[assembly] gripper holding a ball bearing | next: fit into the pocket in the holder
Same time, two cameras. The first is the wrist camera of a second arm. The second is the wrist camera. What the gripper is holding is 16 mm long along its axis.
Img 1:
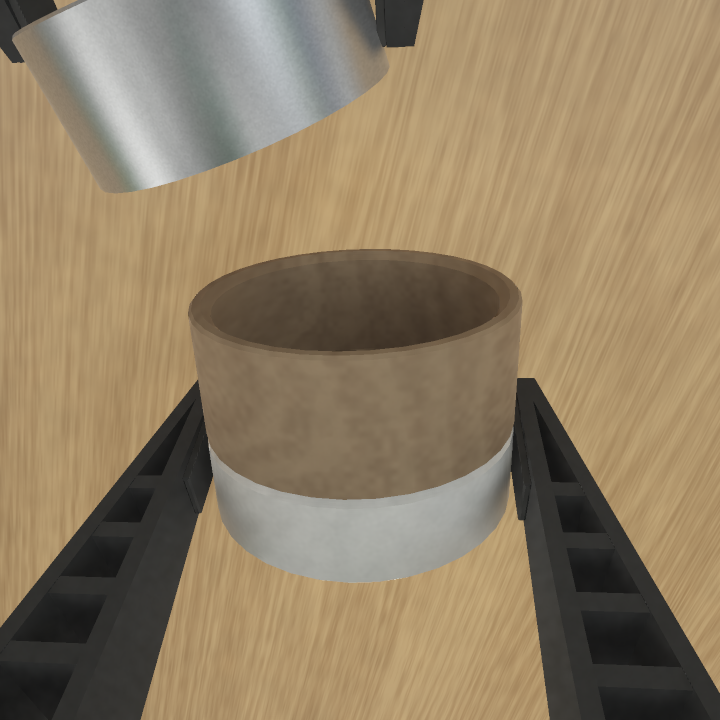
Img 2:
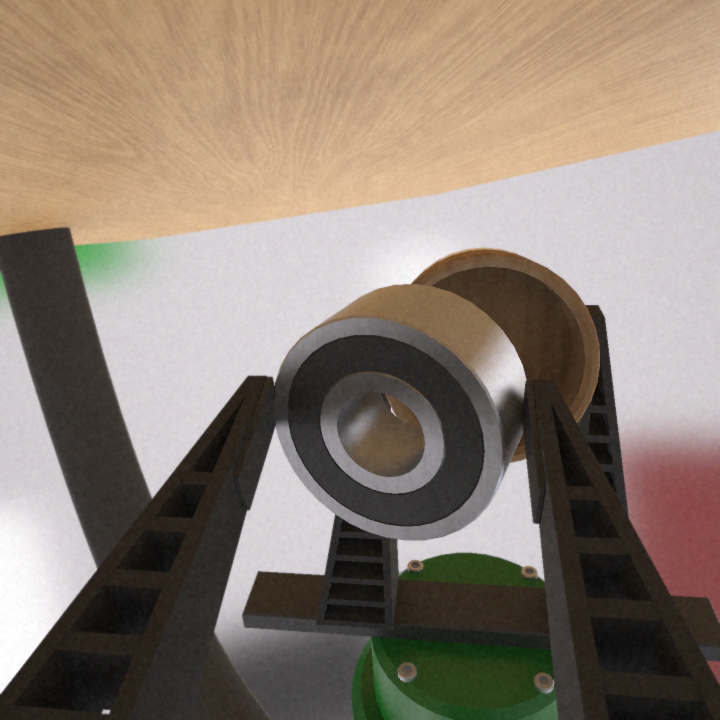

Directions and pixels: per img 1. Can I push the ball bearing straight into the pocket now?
No. Tilt the ball bearing's tail end 18° to the right and 7° away from the viewer, pivoting on its leading end. Move the ball bearing 11.7 mm to the right and 1.9 mm toward the viewer. Then guide it straight in.
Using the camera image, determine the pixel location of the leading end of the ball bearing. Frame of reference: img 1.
[243, 120]
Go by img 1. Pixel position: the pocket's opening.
[354, 290]
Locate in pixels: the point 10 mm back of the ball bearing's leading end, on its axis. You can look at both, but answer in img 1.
[202, 27]
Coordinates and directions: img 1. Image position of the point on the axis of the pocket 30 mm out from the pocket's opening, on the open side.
[343, 19]
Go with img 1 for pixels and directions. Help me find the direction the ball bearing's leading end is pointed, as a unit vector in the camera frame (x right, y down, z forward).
[0.33, 0.78, 0.52]
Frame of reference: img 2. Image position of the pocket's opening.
[487, 363]
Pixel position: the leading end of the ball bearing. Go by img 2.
[418, 390]
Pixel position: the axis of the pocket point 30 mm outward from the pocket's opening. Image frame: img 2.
[497, 407]
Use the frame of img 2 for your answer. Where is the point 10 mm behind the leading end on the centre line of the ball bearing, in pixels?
[394, 417]
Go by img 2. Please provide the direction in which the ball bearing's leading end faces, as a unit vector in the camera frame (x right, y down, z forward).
[0.41, -0.36, 0.84]
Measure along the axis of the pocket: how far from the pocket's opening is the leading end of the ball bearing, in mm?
20.3 mm
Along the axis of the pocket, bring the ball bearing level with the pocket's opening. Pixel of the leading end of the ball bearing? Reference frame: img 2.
[423, 363]
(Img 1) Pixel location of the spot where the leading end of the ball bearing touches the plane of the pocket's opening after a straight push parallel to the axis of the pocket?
[261, 291]
